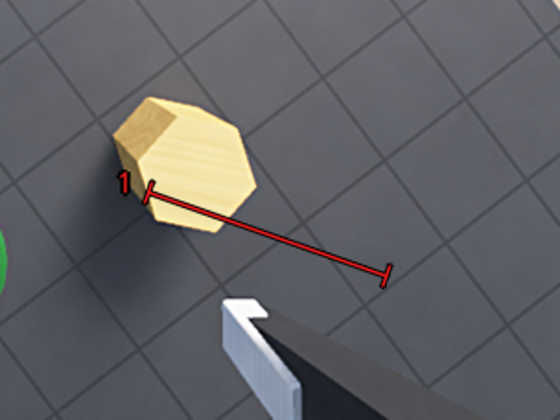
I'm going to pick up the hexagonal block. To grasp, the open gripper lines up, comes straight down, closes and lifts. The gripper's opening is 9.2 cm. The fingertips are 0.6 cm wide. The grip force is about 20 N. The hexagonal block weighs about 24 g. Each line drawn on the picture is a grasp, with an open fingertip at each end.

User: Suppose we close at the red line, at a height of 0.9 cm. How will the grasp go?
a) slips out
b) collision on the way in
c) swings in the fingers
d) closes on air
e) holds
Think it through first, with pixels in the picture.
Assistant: Open fingertips: (148, 192) and (386, 276)
Way in: a finger hits the hexagonal block at (174, 207).
Answer: b
